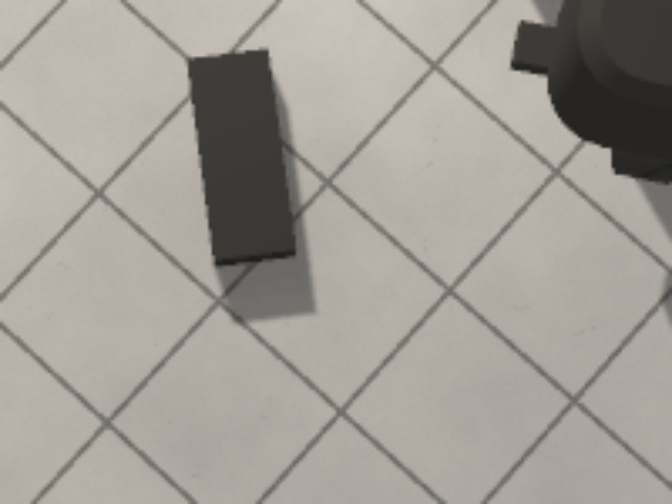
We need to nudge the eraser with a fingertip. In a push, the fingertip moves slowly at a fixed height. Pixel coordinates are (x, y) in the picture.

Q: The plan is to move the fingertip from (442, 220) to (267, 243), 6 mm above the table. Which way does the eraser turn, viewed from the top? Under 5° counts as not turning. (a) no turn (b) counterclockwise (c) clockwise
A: c
